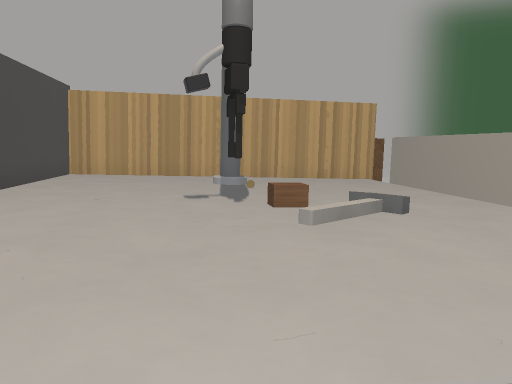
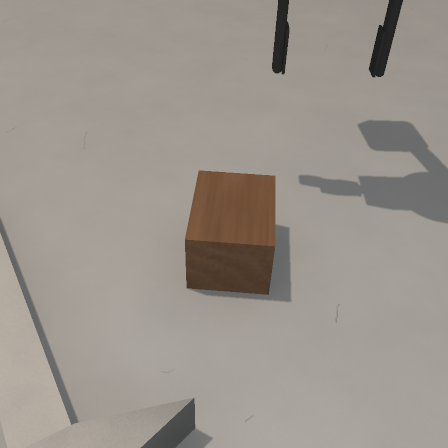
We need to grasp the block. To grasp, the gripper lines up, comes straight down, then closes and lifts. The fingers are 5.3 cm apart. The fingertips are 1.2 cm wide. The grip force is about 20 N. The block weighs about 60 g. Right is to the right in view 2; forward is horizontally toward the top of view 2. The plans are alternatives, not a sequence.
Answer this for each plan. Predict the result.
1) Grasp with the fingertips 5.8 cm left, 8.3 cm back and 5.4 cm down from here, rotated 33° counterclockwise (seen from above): A finger hits the block on the way in.
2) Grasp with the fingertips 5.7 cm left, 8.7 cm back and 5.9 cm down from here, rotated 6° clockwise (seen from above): It's held firmly, and lifts cleanly.
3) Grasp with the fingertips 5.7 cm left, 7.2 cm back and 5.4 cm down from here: It's held firmly, and lifts cleanly.
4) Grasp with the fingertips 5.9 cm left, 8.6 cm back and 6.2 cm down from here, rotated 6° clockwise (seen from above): It's held firmly, and lifts cleanly.
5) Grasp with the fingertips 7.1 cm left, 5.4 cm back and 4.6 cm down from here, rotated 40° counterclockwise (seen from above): It slips out as the fingers close.
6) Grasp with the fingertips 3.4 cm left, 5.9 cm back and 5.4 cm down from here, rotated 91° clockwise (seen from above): A finger hits the block on the way in.
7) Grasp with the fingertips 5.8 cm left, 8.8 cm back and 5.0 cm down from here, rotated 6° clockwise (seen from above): It's held firmly, and lifts cleanly.
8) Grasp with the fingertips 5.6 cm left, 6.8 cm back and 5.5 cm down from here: It's held firmly, and lifts cleanly.
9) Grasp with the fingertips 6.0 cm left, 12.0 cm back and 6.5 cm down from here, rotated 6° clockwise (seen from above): The fingers miss it, and close on air.
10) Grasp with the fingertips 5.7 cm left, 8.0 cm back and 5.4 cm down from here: It's held firmly, and lifts cleanly.
